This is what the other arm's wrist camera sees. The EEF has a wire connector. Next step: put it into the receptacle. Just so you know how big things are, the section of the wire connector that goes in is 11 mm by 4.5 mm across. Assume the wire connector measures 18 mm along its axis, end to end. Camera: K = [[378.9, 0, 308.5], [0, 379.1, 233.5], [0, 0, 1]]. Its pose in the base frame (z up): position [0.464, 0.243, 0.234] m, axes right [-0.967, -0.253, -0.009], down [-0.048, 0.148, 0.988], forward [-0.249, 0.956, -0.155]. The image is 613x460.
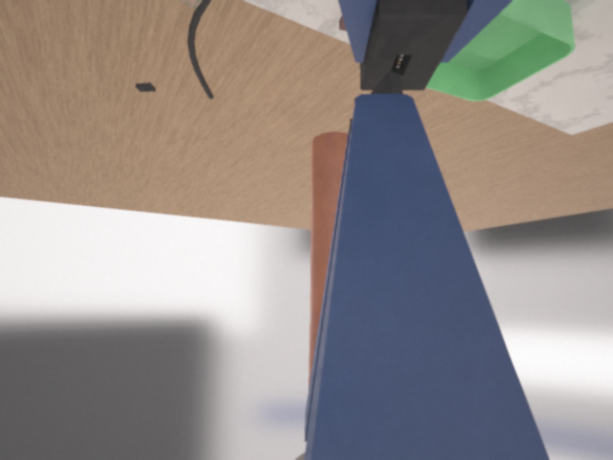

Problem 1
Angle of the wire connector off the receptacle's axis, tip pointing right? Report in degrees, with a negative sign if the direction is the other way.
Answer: -3
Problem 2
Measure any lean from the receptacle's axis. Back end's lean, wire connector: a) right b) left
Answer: a
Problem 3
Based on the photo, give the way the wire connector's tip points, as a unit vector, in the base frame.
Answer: [-0.06, 0.25, -0.97]
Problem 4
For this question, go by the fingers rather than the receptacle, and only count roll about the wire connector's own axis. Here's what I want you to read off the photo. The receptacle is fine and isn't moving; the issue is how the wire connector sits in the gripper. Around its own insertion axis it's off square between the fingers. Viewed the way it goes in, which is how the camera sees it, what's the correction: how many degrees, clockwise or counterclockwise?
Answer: 25 degrees counterclockwise
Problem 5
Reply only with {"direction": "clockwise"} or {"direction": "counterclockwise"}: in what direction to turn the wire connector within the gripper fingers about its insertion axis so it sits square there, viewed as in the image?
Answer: {"direction": "counterclockwise"}
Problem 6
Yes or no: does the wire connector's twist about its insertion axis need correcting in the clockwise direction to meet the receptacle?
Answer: No
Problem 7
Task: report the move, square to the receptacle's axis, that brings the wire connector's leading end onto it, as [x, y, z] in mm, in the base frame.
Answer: [-5.0, -1.7, 0.0]
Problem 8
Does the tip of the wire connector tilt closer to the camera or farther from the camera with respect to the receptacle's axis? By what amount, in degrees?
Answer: farther, 14°
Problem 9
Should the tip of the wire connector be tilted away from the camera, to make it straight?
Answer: No
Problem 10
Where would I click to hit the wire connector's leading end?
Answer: [384, 83]
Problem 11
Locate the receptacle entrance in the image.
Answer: [400, 65]
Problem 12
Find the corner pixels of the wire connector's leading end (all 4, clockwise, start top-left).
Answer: [389, 69], [400, 74], [380, 97], [369, 93]
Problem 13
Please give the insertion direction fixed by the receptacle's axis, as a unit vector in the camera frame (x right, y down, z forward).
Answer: [0.00, -0.99, 0.16]
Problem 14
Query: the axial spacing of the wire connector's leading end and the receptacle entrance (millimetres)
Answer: 6.4 mm
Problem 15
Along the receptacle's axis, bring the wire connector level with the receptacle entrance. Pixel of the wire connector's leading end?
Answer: [384, 66]
